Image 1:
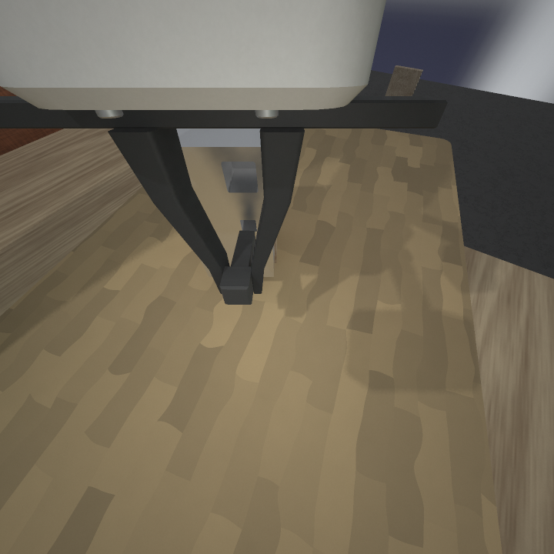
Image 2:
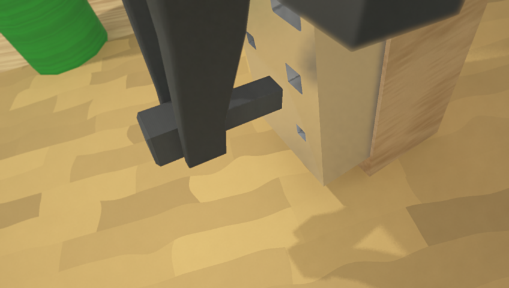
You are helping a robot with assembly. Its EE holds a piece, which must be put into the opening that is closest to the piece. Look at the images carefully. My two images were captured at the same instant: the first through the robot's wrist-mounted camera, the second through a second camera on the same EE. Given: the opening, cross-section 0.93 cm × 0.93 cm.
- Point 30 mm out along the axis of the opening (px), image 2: (220, 120)
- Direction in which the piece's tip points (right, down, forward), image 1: [0.01, -0.74, 0.67]
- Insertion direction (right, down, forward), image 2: [0.85, -0.50, 0.17]
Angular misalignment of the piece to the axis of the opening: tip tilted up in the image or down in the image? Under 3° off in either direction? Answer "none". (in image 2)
Down
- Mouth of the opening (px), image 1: (248, 225)
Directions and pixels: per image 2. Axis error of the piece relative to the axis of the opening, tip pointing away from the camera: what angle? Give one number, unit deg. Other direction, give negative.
+7.8
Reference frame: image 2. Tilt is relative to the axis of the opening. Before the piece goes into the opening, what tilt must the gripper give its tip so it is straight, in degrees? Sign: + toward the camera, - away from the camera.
+7.8°
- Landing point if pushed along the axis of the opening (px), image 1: (248, 227)
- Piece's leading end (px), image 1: (247, 237)
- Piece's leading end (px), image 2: (275, 92)
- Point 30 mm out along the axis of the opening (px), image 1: (244, 265)
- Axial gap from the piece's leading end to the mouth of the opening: 7.9 mm
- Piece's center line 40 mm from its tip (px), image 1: (238, 286)
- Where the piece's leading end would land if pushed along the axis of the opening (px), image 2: (294, 81)
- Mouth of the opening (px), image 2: (293, 78)
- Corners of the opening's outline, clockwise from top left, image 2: (285, 62), (300, 75), (302, 95), (288, 81)
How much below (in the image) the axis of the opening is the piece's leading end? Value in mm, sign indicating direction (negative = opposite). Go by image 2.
+0.9
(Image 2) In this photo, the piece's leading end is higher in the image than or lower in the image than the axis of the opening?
Lower
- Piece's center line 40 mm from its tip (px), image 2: (166, 133)
